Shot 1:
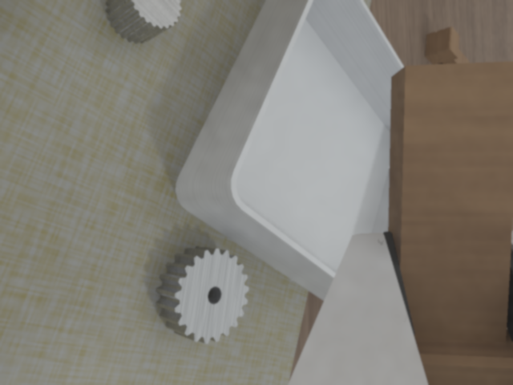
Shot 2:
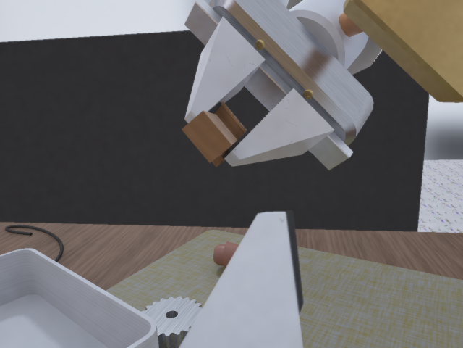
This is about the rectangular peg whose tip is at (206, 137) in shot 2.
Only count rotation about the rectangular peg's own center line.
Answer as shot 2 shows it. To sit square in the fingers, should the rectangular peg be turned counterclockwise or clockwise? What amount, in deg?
counterclockwise, 5 deg

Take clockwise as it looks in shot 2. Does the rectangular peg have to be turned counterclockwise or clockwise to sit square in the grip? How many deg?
counterclockwise, 5 deg

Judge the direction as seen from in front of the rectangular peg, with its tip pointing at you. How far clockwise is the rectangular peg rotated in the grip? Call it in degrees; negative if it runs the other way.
+5

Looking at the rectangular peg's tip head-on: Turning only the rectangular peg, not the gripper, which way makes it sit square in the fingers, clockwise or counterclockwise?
counterclockwise
